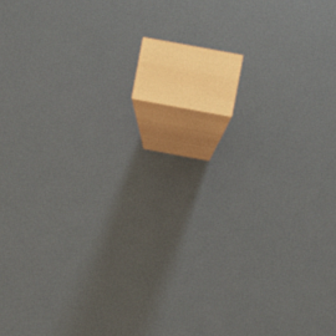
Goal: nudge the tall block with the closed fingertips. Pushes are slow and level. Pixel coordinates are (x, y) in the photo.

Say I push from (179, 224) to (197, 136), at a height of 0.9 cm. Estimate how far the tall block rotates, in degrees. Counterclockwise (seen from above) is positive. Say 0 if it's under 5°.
28
